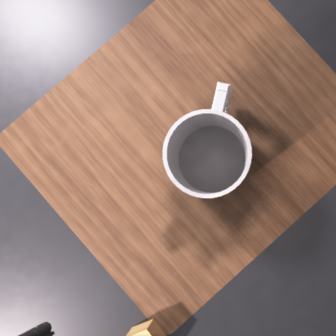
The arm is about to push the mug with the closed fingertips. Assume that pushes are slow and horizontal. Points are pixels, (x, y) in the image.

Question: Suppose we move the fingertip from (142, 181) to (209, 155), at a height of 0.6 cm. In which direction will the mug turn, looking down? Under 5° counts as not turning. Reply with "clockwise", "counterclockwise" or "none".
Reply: none
